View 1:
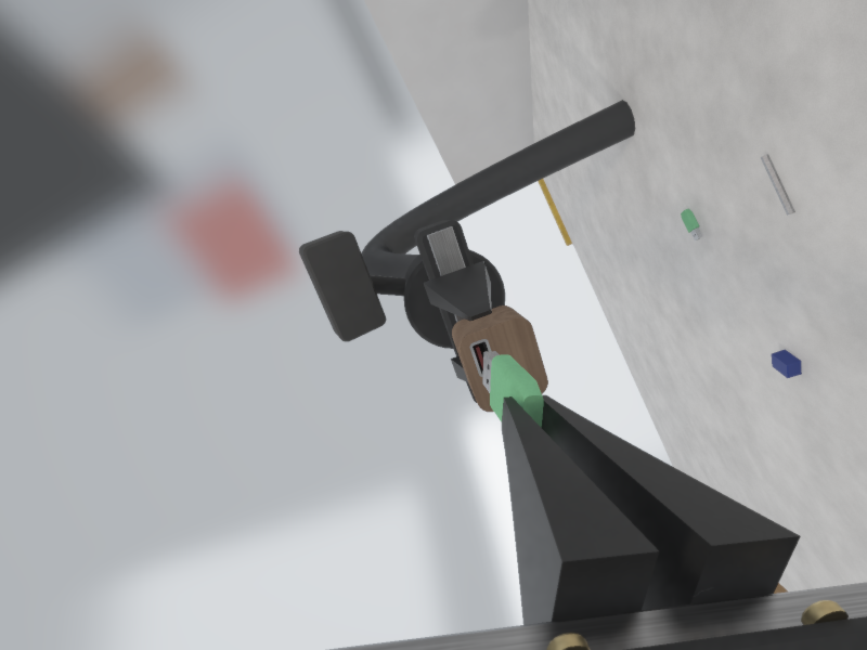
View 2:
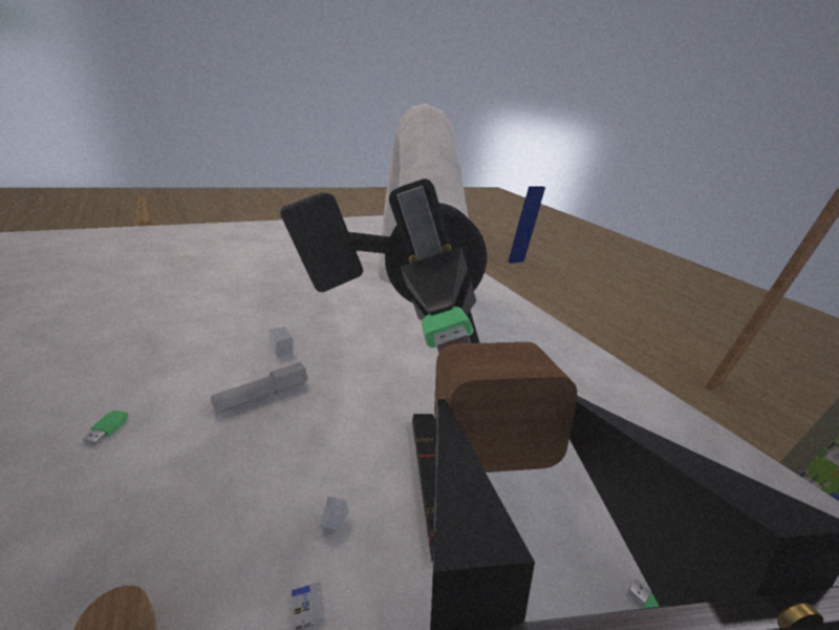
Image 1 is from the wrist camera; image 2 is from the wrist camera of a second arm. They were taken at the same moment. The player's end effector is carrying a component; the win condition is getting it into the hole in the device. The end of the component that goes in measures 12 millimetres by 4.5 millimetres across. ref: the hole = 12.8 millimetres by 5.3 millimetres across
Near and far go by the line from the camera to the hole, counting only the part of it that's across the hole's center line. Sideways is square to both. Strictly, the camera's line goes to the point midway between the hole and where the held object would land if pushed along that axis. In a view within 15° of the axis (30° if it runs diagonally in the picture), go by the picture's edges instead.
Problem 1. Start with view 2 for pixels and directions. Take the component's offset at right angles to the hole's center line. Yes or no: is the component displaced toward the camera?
Yes
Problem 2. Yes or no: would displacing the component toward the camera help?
No
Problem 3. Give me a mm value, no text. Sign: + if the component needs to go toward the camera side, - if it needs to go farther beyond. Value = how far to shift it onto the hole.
-1.5
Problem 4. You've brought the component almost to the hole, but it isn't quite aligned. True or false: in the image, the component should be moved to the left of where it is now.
False
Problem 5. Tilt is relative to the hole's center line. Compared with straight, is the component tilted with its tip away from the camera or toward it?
It's tilted with its tip toward the camera.
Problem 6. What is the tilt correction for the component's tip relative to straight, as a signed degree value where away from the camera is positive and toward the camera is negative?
+6°
